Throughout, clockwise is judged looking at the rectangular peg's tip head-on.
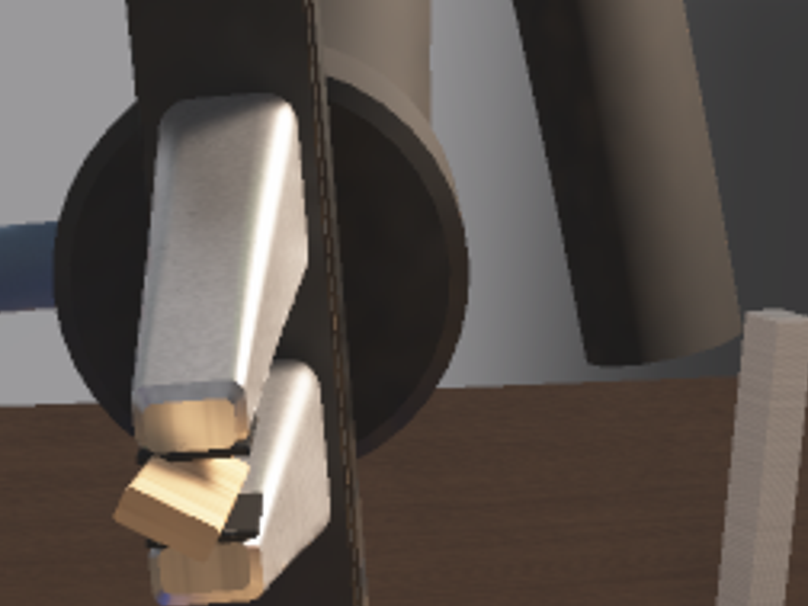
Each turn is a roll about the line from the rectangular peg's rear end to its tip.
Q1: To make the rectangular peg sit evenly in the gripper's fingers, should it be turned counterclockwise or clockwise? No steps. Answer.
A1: Counterclockwise
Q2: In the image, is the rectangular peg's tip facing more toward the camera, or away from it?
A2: Toward
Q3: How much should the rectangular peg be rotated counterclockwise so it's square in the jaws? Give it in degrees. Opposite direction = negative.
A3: 31
